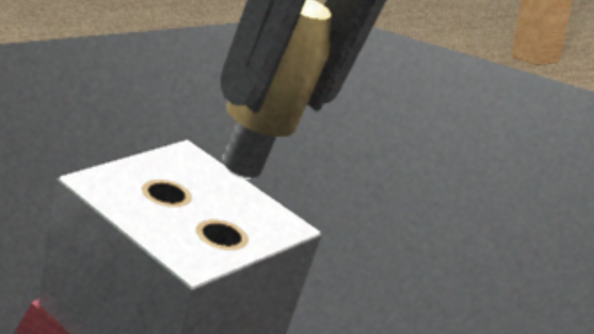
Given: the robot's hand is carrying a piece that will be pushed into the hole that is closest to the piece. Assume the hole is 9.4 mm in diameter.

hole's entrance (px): (222, 234)
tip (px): (239, 171)
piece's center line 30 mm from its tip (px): (288, 49)
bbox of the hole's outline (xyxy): [202, 222, 242, 246]
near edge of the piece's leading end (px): (237, 178)
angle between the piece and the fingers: 1°
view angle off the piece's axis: 62°
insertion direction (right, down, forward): [-0.17, 0.79, 0.60]
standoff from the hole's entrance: 15.4 mm
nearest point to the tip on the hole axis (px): (238, 177)
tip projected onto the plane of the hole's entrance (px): (223, 227)
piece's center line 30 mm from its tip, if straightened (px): (274, 45)
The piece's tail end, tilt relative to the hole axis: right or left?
right
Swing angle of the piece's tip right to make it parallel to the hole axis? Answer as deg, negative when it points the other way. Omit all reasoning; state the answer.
6
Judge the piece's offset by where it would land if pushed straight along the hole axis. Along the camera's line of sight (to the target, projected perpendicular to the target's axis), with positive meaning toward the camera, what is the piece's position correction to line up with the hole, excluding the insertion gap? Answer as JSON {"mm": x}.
{"mm": 3.0}
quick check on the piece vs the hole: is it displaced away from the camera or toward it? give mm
away from the camera, 3.0 mm
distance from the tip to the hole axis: 3.0 mm
